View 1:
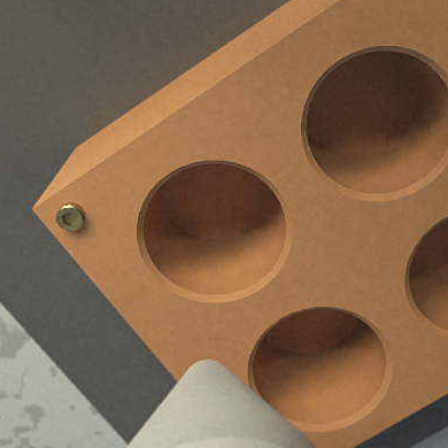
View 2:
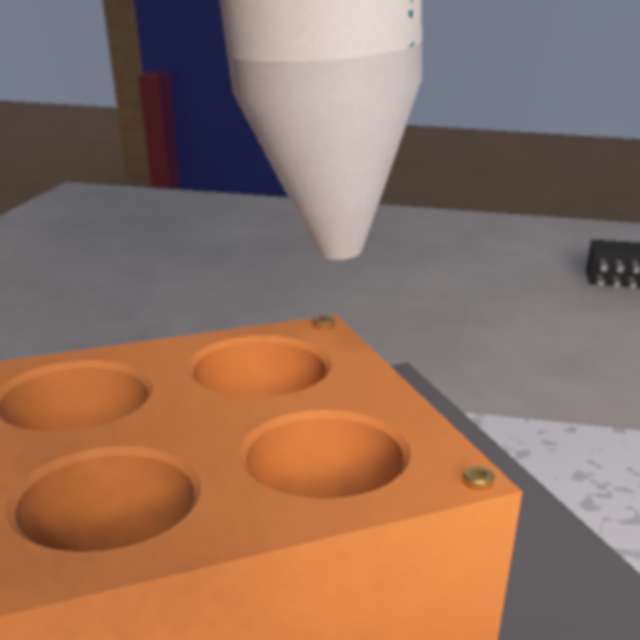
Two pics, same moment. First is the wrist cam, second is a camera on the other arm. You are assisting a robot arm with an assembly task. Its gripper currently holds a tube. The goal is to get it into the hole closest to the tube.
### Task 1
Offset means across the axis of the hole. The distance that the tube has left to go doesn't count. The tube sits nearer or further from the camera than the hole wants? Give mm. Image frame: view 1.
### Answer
Further, 8.7 mm.
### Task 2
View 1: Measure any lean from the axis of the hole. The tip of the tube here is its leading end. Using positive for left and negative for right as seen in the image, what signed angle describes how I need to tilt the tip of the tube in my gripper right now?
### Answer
-4°
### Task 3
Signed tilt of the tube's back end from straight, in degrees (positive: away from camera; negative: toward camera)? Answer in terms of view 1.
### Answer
-2°
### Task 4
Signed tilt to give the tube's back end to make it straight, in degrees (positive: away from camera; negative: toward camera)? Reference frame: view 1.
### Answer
+2°
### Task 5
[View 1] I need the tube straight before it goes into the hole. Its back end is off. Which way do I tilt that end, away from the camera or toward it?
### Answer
Away from the camera.
